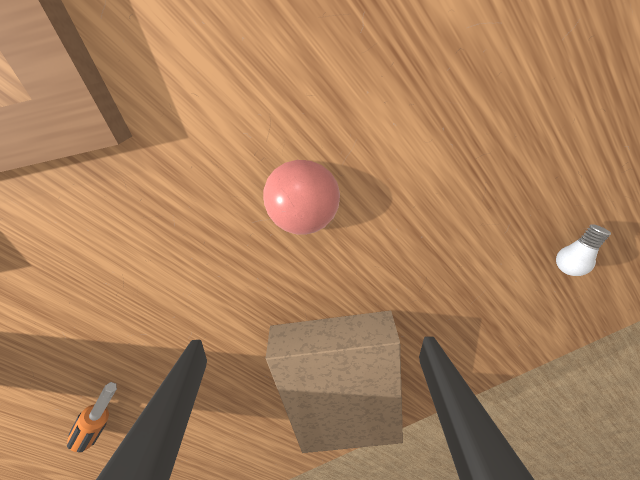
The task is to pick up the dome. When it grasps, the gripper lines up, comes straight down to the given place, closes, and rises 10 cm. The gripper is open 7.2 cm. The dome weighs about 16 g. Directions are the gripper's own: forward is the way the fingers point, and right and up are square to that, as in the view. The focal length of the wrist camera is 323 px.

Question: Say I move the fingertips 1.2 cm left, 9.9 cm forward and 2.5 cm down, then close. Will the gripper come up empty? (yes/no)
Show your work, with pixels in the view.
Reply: Open fingertips: (235, 245) and (350, 245)
Their height above the table: 1.2 cm
Way in: clear.
Between the pads: nothing. They close 0.2 cm to the side of it.
Answer: yes
